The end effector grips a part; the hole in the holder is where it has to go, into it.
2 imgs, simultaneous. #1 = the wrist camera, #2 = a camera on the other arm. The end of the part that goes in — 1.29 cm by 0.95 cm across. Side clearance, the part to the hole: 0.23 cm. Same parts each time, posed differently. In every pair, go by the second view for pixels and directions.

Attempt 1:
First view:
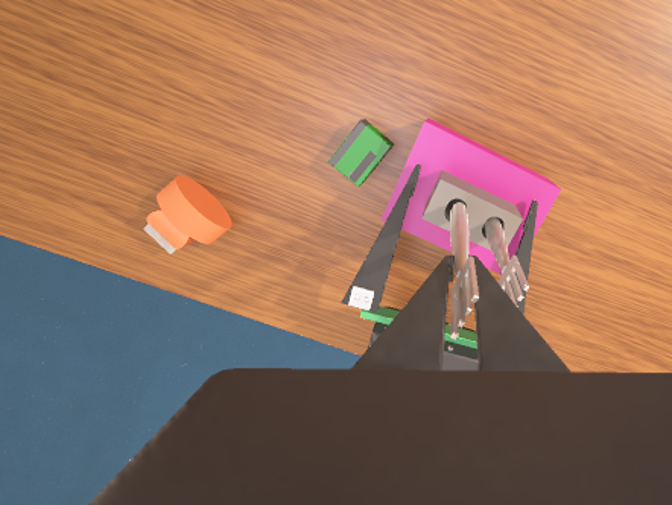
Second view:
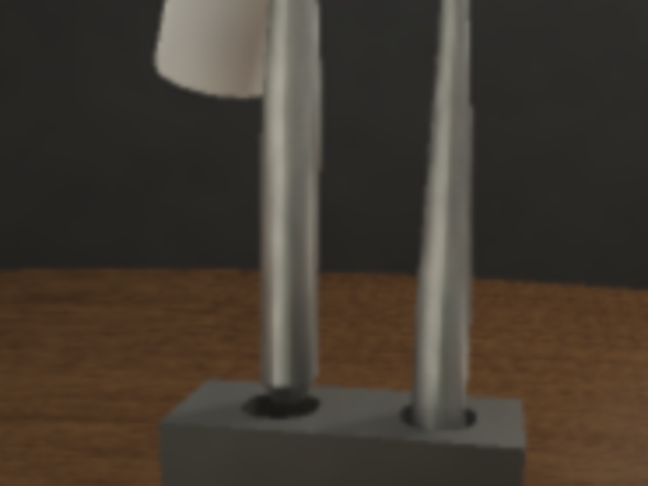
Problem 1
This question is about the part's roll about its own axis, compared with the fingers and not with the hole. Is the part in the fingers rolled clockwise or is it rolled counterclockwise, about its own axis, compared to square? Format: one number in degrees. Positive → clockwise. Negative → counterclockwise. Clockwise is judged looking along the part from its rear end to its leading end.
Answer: 26
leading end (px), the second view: x=288, y=398
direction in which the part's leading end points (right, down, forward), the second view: [-0.02, 0.93, 0.36]

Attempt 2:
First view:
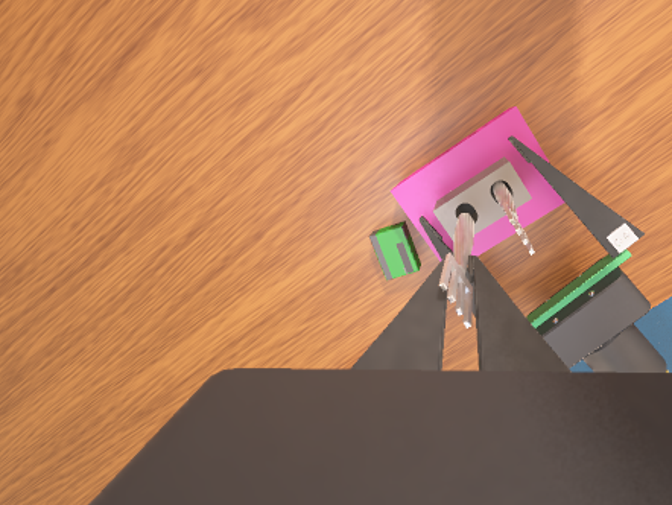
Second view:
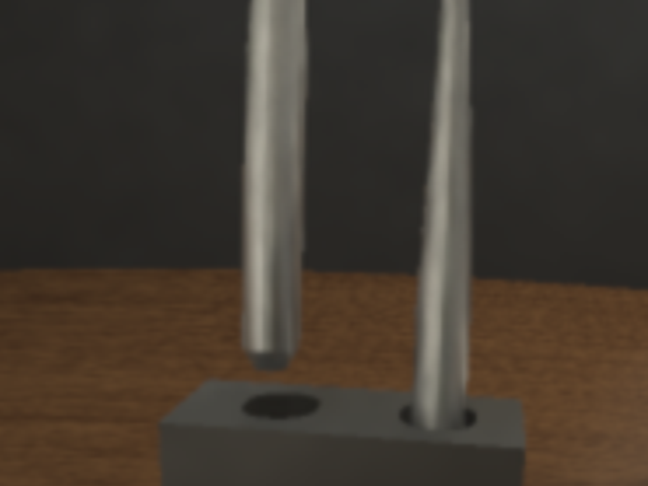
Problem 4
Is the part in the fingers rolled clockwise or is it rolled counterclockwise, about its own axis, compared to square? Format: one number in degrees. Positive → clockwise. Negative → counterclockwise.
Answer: -32
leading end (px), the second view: x=271, y=367
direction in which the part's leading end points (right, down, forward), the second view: [-0.03, 0.95, 0.32]

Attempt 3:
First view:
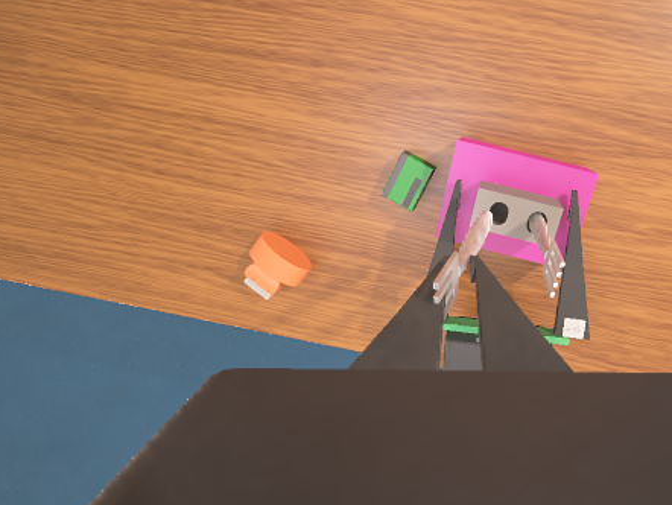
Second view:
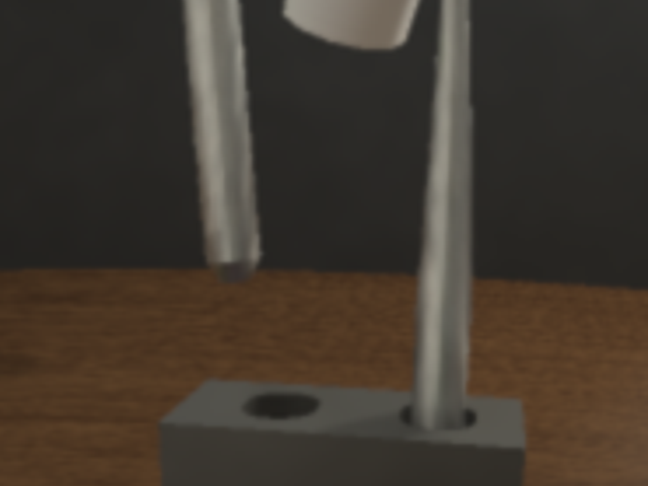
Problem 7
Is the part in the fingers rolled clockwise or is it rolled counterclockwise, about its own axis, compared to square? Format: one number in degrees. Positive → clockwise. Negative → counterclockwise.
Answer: 0
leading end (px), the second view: x=235, y=279
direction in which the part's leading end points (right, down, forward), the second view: [0.07, 0.93, 0.35]

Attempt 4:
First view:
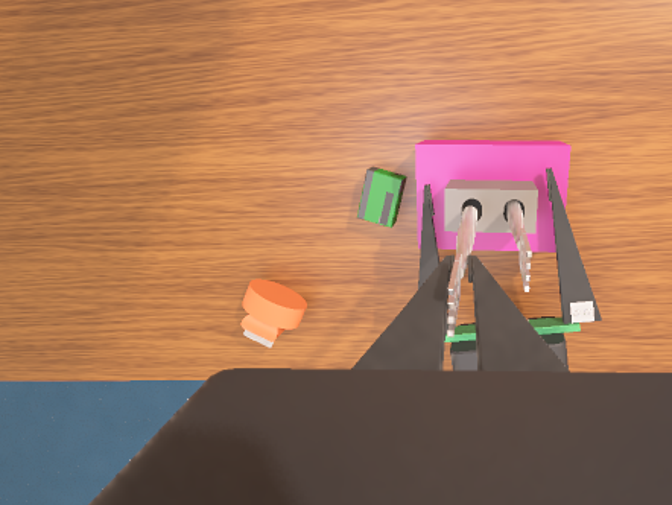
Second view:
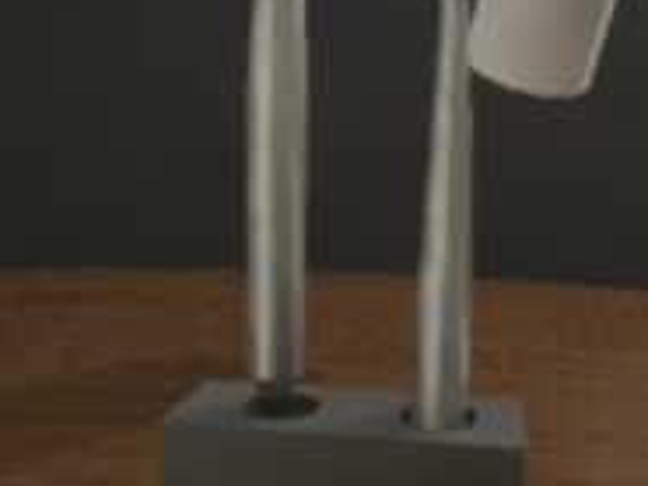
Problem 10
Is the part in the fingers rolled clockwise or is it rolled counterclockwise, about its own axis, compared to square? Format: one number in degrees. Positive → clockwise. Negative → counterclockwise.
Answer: 0
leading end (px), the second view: x=275, y=391
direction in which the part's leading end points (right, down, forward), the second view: [-0.02, 0.93, 0.36]

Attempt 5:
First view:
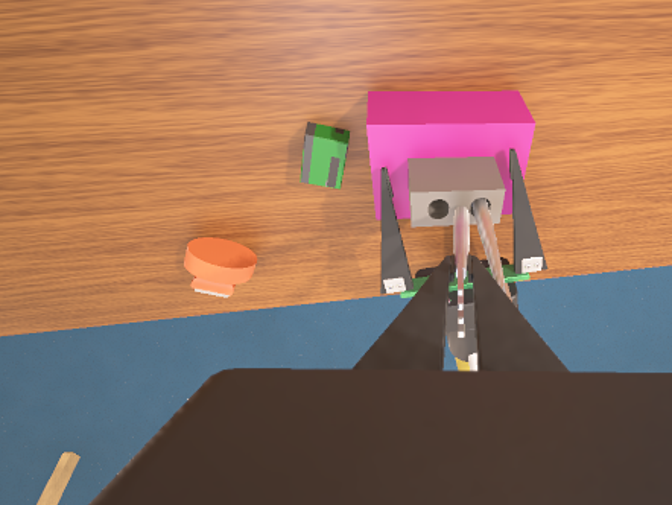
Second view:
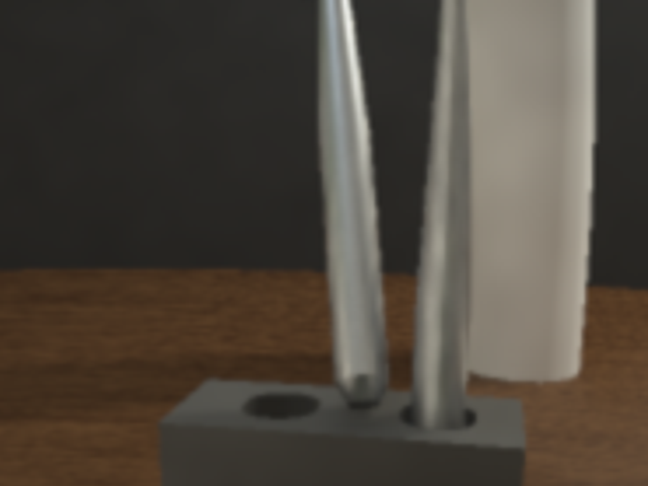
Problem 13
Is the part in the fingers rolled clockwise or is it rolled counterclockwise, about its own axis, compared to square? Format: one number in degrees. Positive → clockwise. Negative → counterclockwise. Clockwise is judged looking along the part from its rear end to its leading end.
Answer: -2
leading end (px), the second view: x=363, y=404
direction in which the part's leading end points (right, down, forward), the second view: [0.06, 0.99, -0.12]

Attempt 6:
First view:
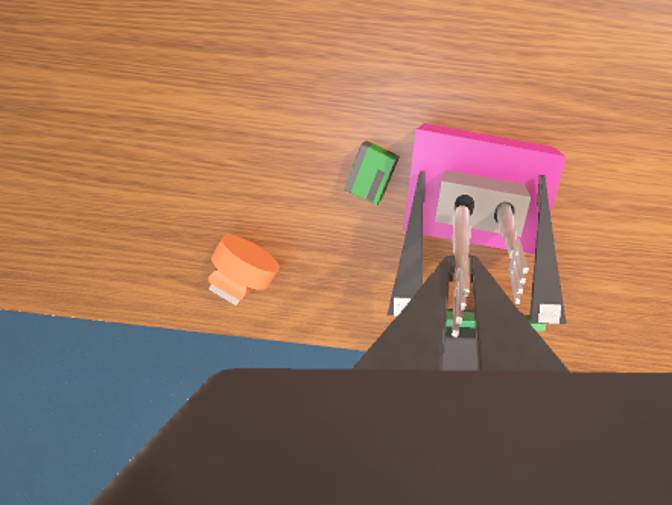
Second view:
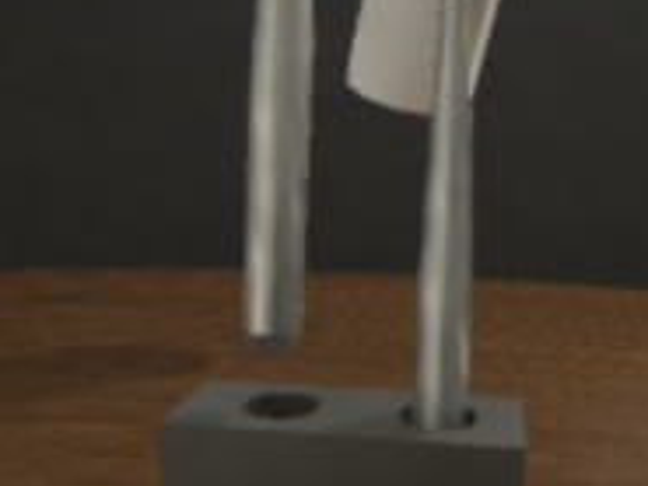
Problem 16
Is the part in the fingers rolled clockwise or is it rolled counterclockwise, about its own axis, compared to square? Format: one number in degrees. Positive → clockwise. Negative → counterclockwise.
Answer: 13
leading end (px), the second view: x=271, y=351
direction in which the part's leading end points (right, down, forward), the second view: [-0.04, 0.95, 0.30]
